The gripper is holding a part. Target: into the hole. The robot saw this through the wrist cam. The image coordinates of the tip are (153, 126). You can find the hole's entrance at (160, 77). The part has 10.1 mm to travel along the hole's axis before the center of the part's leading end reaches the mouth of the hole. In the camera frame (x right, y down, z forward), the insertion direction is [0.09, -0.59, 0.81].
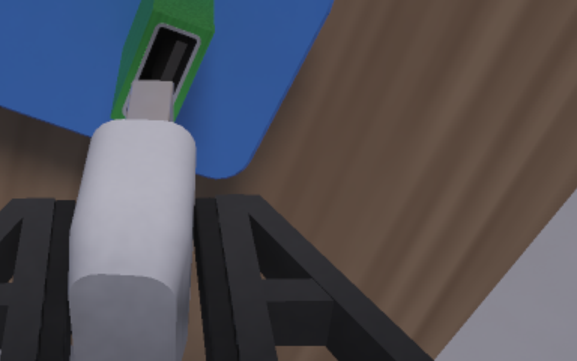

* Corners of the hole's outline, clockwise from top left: (160, 25), (198, 39), (160, 125), (124, 112)
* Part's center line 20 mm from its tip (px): (136, 245)
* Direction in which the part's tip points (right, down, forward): [0.11, -0.65, 0.76]
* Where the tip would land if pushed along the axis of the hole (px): (157, 85)
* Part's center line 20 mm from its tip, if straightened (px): (142, 232)
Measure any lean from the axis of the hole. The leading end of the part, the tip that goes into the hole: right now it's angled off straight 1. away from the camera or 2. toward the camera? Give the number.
2
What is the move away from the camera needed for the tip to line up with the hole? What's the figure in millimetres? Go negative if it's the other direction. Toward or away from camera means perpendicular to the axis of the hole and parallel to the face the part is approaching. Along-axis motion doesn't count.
-1
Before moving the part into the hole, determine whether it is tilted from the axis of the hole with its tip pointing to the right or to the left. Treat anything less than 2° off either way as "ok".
ok
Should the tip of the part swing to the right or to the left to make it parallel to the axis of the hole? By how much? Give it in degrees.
1° left
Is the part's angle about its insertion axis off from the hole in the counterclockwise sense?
Yes.
